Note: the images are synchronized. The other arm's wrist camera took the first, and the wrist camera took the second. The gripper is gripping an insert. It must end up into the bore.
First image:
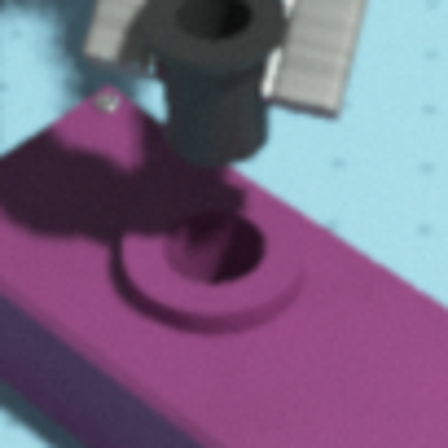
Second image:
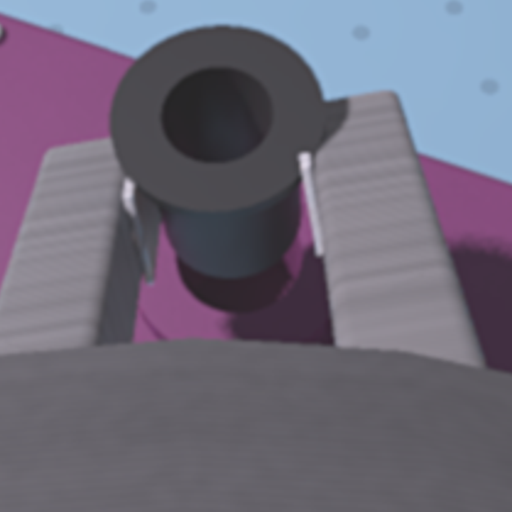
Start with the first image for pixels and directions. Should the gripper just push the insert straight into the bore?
Not yet. Move the insert 1 mm to the left and 4 mm nearer to the camera. Then push it straight in.
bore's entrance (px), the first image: (214, 246)
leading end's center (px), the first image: (217, 131)
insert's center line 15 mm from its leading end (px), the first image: (215, 61)
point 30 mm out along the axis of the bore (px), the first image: (210, 114)
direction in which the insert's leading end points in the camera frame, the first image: [-0.02, 0.73, 0.68]
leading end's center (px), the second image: (232, 213)
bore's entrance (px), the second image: (238, 254)
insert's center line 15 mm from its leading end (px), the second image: (223, 155)
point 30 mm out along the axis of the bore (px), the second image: (223, 152)
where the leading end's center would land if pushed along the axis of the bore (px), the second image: (243, 283)
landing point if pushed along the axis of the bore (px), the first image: (220, 228)
